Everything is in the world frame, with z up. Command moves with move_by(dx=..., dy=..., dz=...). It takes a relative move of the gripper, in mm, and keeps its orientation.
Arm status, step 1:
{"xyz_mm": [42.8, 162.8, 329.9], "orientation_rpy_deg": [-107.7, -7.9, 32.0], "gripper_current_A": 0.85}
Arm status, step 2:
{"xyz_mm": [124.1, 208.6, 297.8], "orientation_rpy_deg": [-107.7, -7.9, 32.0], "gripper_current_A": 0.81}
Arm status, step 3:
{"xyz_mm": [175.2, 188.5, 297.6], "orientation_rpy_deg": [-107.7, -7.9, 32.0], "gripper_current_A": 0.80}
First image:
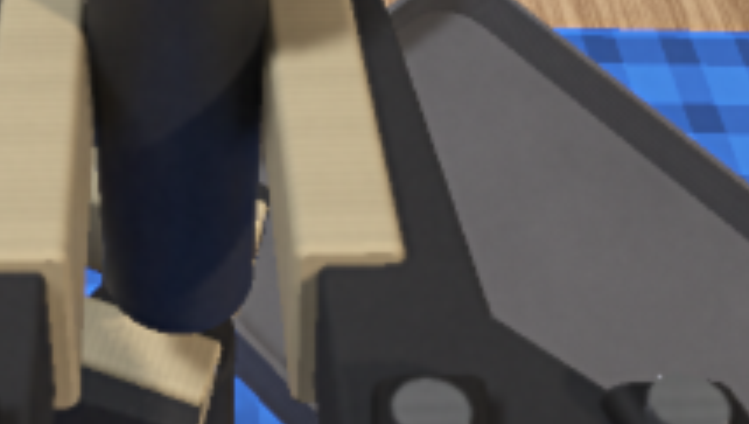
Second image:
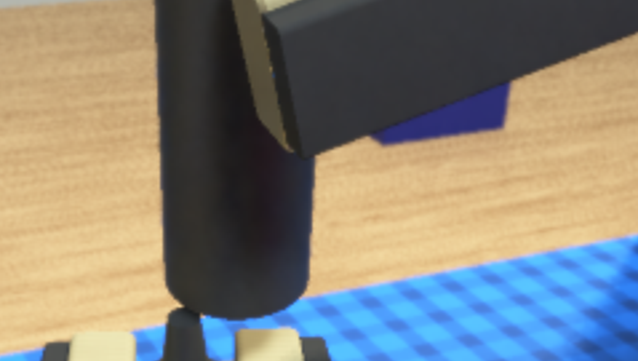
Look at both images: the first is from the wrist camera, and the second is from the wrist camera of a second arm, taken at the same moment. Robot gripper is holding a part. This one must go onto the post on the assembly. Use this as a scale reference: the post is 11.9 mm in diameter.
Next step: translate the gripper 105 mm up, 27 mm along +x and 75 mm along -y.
move_by(dx=27.0, dy=-75.0, dz=105.0)
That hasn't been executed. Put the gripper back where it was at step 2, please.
move_by(dx=-51.1, dy=20.1, dz=0.2)
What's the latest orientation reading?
[-107.7, -7.9, 32.0]
